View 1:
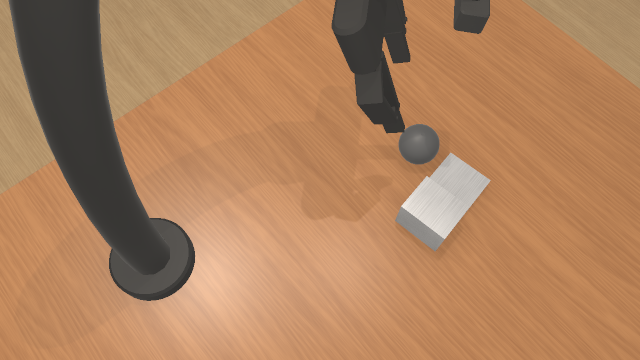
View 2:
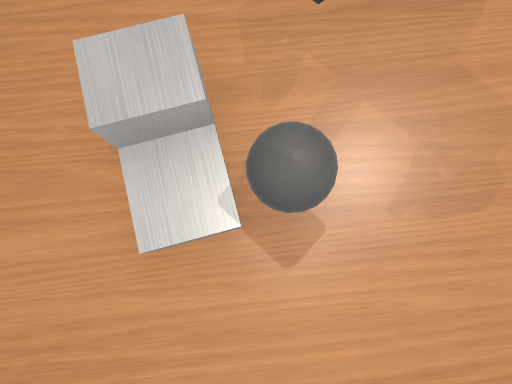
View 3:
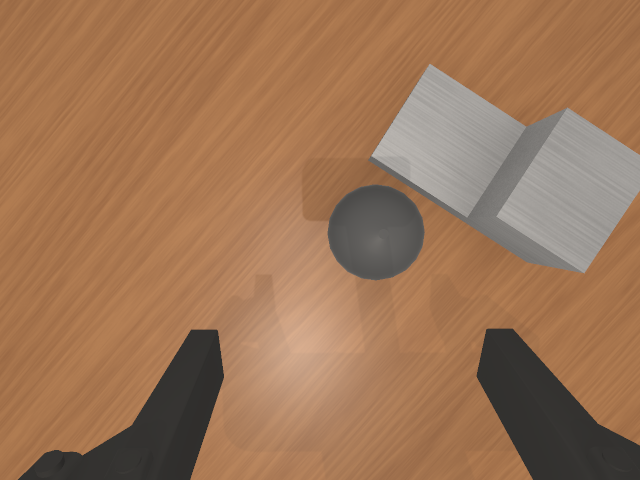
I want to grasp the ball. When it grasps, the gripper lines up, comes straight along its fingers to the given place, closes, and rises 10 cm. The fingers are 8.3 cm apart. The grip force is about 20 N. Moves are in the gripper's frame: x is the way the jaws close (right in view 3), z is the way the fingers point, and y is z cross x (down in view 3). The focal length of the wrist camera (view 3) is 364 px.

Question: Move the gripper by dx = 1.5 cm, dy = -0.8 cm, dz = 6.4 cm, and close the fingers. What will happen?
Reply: It slips out of the fingers as they lift.
